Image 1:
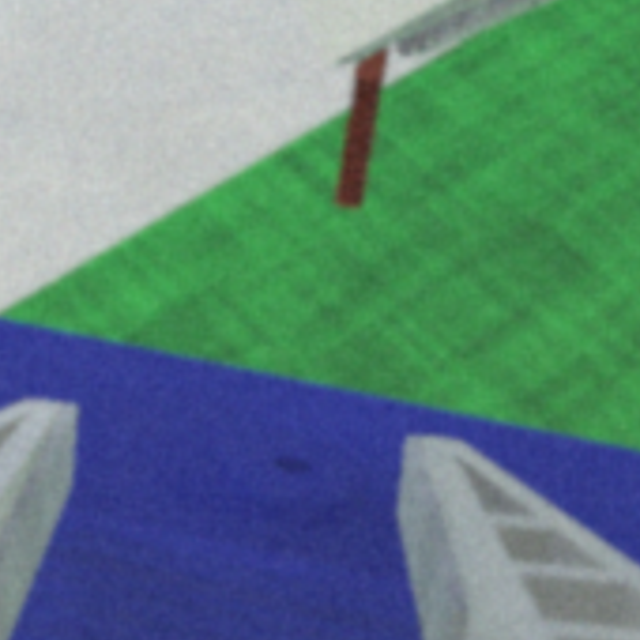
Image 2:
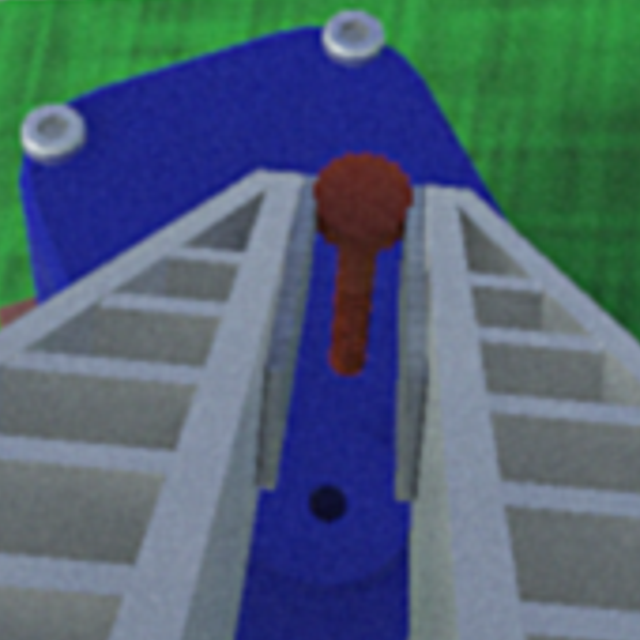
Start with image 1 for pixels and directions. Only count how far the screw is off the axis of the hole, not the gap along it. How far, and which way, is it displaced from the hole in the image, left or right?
1 mm right
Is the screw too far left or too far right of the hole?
right
